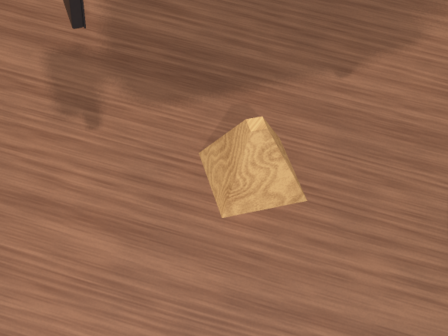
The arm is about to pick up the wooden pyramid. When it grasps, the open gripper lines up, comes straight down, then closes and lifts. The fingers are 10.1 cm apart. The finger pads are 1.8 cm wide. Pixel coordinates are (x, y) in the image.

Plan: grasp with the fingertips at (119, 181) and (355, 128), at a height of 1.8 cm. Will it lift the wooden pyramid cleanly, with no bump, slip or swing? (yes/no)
yes
